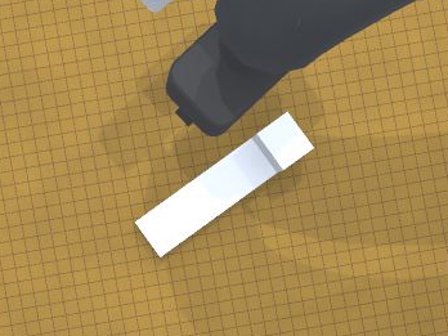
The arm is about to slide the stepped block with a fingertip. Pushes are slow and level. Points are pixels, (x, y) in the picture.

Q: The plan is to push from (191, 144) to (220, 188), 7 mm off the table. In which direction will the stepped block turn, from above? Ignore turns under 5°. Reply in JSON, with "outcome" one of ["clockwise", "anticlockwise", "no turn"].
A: {"outcome": "anticlockwise"}
